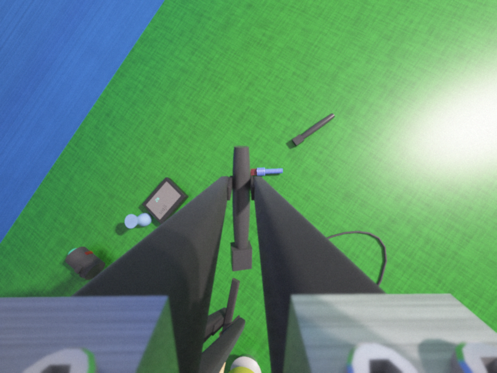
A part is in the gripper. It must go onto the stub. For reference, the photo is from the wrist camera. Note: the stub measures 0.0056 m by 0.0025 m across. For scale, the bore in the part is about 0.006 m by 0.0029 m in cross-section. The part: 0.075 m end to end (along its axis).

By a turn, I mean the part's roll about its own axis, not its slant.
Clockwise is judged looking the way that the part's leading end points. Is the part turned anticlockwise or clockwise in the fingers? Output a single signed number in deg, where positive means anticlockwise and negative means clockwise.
+11
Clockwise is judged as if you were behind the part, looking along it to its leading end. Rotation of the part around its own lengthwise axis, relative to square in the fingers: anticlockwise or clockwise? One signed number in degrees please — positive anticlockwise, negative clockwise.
+11
